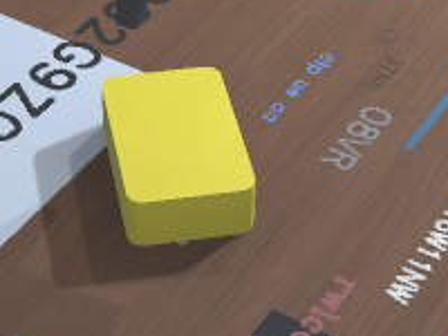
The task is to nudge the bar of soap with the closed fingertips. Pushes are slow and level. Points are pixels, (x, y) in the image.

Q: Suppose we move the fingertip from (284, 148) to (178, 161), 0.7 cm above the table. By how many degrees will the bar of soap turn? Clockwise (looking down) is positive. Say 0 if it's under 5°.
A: 0

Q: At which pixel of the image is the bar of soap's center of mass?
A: (175, 152)
